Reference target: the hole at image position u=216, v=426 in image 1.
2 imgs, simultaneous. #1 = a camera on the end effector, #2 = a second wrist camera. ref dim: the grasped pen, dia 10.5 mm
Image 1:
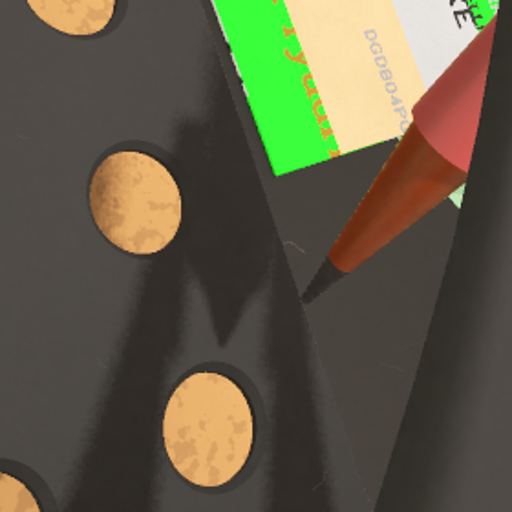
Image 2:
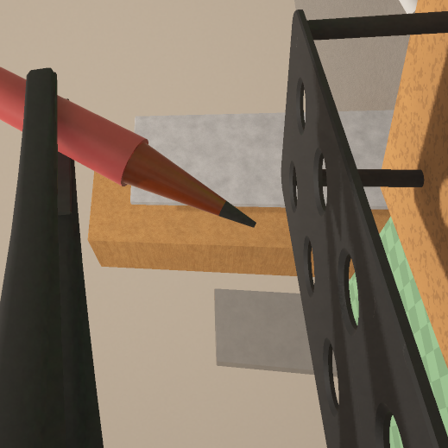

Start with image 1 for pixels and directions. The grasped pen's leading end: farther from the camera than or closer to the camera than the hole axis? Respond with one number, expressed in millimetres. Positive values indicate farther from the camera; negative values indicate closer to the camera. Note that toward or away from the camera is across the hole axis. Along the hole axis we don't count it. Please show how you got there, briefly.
Image 1: leading end at (304, 300), hole at (216, 426)
Image 2: leading end at (255, 225), hole at (347, 291)
Let g be the gap along the axis, d the offset away from image 1's camera, and s the offset downward in image 1
s ≈ -9.6 mm
In image 1 it looks 11.2 mm out along the axis: 0.6 g + 0.8 d + 0.05 s = 11.2
In image 2 it looks 13.7 mm out along the axis: 0.98 g - 0.17 d - 0.11 s = 13.7
Solving: g = 13.7 mm, d = 4.4 mm
Final answer: 4.4
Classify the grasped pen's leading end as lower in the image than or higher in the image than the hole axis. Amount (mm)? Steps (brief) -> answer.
Leading end at (304, 300), hole at (216, 426)
Gap along the axis ≈ 13.7 mm
Pushed straight in, it lands at (225, 329)
Its miss has a component of 88.8 px up in the image
Scale that way ≈ 9.23 px/mm
Offset = 88.8 / 9.23 = 9.6 mm
Final answer: 9.6 mm higher
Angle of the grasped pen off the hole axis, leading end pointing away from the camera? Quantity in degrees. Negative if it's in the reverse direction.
-13
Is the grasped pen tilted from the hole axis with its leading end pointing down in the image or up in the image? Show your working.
Leading end at (304, 300)
20 mm back along its center line: (422, 170)
If it were straight, that would be at (437, 251)
The difference has a component of 85.0 px up in the image
At about 9.9 px/mm, that's 85.0 / 9.9 = 8.6 mm
Its tail end leans asin(8.6 / 20) = 25° that way, so its leading end points down in the image
Final answer: down
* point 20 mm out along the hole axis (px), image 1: (339, 388)
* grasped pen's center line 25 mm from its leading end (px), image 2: (133, 162)
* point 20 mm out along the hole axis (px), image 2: (220, 284)
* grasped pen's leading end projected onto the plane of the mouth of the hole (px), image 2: (339, 227)
